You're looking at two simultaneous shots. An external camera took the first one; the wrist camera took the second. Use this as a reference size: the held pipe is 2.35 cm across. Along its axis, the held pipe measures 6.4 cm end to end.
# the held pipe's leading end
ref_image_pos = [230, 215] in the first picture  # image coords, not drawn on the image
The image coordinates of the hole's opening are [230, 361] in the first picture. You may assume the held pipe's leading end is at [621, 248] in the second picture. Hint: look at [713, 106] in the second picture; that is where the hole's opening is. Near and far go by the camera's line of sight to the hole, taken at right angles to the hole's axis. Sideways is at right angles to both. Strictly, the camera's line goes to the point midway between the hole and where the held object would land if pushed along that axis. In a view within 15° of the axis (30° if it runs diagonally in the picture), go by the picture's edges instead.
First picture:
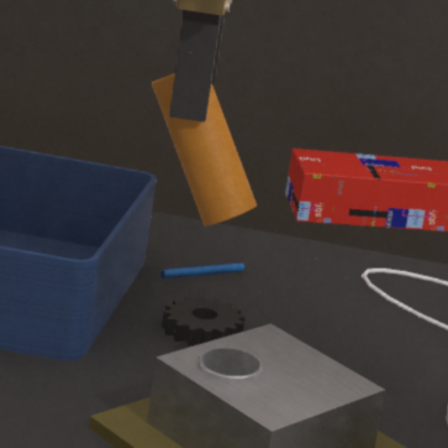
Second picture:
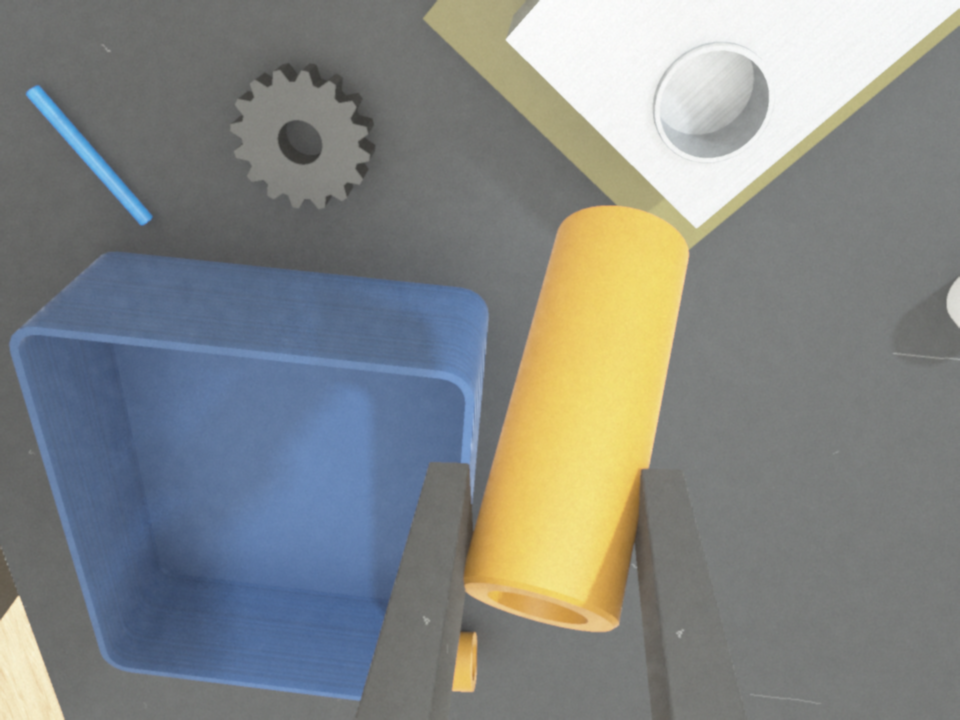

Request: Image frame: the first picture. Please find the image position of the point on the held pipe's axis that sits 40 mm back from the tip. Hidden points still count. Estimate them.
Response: [197, 126]
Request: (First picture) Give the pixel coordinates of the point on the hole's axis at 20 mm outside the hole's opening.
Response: [237, 317]
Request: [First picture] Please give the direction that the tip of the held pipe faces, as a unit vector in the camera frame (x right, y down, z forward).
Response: [0.35, 0.94, 0.00]
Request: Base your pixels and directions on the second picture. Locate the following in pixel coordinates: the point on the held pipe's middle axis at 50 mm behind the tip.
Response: [558, 514]
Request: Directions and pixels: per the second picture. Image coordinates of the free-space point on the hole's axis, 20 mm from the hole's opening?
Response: [729, 133]
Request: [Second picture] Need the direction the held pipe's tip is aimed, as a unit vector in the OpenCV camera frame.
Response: [0.26, -0.87, 0.43]
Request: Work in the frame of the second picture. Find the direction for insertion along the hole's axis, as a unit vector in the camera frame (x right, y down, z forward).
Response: [0.09, -0.54, 0.84]
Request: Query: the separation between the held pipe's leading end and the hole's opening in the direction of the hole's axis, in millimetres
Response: 54 mm
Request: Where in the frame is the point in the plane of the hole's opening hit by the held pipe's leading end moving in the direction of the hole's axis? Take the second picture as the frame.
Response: [607, 149]
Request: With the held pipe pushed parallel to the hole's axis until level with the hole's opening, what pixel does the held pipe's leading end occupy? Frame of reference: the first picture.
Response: [212, 334]
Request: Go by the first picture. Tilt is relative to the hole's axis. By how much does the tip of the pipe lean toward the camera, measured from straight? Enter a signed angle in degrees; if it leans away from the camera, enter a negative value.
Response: 14°
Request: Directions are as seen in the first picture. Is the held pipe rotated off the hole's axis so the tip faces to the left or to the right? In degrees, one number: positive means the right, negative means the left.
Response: +29
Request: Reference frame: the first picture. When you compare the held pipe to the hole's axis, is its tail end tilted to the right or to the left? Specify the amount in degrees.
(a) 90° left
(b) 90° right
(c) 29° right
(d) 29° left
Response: d
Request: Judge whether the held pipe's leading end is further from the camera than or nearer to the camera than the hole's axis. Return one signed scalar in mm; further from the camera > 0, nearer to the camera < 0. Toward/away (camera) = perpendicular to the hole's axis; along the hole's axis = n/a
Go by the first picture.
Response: +23
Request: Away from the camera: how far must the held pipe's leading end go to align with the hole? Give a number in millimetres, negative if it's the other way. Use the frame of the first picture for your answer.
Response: -23
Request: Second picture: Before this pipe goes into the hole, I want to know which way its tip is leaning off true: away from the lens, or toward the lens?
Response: Toward the lens
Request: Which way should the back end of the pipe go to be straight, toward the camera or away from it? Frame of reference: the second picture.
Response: Toward the camera, by 24°.
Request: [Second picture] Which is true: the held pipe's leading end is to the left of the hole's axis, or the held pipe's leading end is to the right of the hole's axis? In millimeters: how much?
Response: Left, 25 mm
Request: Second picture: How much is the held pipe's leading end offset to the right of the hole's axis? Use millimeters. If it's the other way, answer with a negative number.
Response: -25
